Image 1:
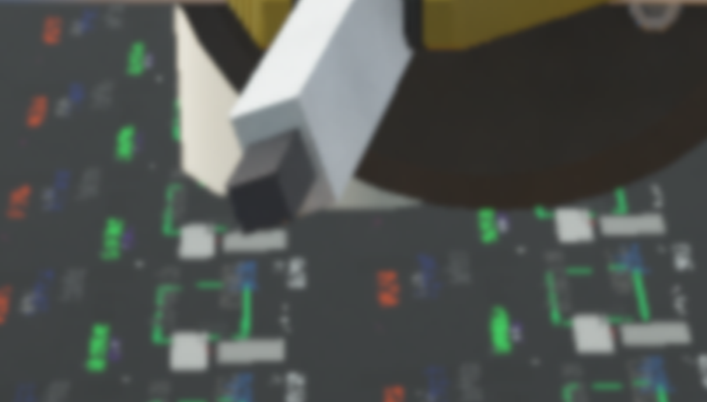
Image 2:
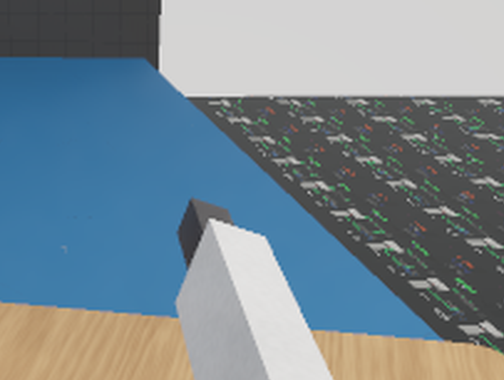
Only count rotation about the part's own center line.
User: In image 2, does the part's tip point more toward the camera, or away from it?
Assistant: Away

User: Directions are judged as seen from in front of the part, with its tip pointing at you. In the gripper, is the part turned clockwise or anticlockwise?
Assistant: Anticlockwise

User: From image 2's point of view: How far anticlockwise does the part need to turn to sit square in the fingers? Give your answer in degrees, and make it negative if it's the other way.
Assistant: 18

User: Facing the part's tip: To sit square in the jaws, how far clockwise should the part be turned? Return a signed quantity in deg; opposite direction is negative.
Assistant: 18
